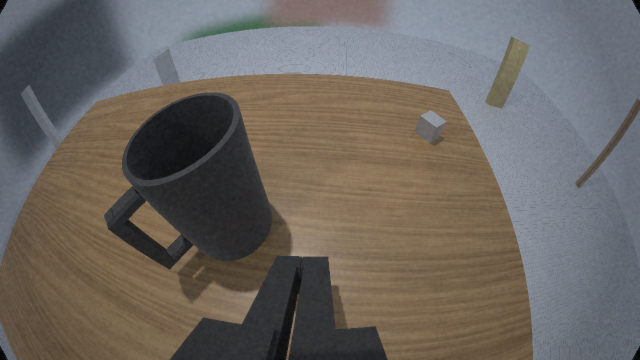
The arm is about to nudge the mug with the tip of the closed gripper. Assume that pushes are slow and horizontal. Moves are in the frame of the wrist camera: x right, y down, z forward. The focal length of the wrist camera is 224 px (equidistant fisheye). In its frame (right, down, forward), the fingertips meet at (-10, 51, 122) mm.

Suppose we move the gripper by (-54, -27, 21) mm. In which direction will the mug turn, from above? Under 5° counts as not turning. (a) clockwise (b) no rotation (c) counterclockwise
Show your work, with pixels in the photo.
The push goes from (302, 269) to (226, 215).
In the photo, it goes mostly left.
The center of mass is at (204, 196). Projected to the push's height, it's at (208, 202).
The push's line passes through the center of mass.
Pushing left, through the center of mass, slides it with almost no turn.
Answer: b

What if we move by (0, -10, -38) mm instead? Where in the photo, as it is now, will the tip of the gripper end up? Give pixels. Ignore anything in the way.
(295, 281)

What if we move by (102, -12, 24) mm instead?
(443, 233)
